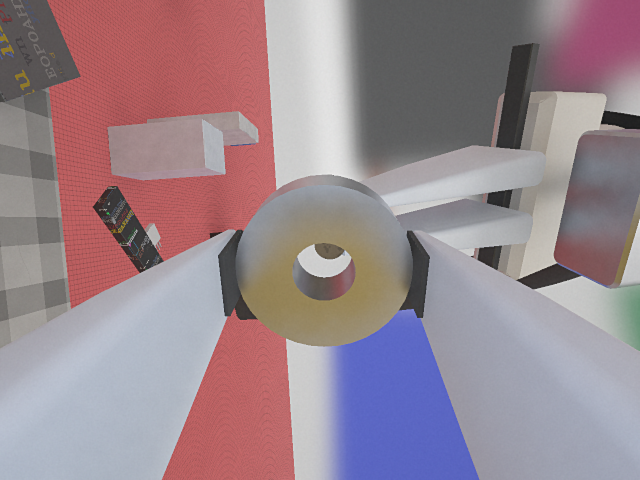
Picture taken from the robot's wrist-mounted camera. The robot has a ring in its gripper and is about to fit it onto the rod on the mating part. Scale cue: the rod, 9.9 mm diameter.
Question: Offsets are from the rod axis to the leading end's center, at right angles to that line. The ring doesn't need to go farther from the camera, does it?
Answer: No, it doesn't.
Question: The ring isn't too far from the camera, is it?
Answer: Yes, it is.
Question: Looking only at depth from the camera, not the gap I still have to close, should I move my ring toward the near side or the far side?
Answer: Toward the near side.
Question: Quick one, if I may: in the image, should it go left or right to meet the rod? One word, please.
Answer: right
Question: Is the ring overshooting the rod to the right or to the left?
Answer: left
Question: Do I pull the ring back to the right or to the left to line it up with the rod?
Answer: right
